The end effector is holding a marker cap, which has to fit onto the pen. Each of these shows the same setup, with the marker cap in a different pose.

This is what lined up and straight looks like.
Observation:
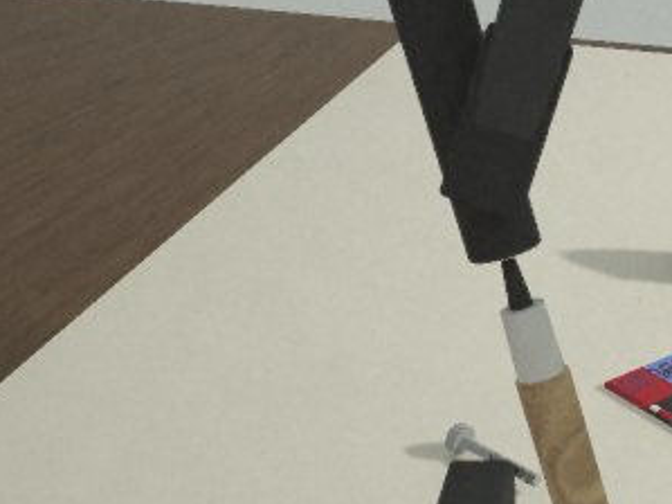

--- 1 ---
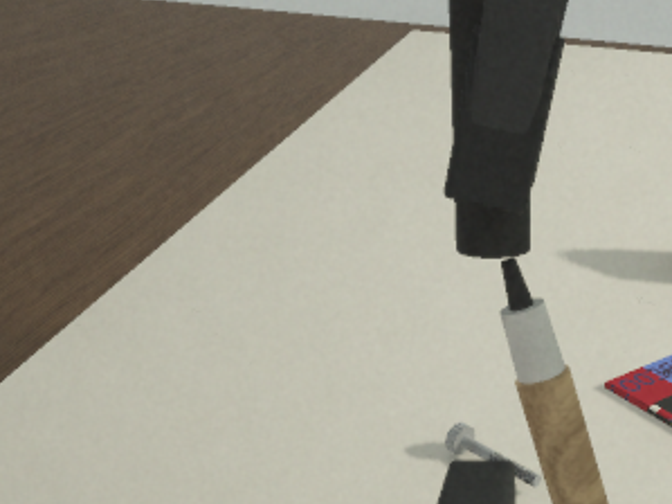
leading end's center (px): (493, 250)

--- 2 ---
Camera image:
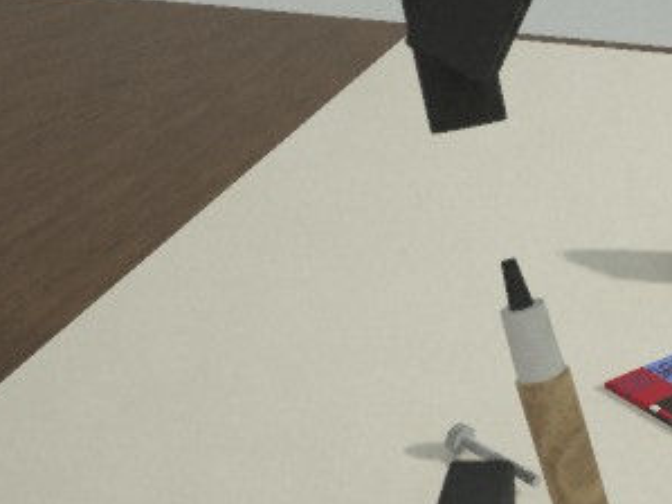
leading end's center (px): (469, 127)
